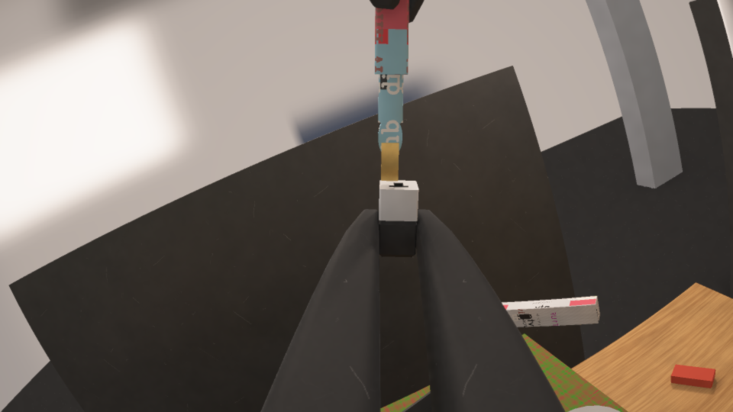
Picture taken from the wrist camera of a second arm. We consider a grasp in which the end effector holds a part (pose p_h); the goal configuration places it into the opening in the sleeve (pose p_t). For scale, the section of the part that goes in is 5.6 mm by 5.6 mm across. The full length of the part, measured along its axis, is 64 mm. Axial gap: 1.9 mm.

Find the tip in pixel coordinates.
(389, 179)

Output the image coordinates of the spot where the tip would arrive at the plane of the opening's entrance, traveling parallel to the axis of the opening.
(389, 184)

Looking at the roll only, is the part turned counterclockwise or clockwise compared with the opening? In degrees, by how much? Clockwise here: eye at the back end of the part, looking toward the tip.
Hard to tell from this view: probably between 5° clockwise and 24° counterclockwise. I'd look again from closer, or from another side.

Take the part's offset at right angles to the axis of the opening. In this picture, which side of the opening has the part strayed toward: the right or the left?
It has strayed toward the left.

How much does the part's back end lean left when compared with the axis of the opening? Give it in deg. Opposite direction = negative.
0

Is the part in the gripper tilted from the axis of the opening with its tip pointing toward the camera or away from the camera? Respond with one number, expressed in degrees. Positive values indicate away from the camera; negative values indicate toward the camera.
0
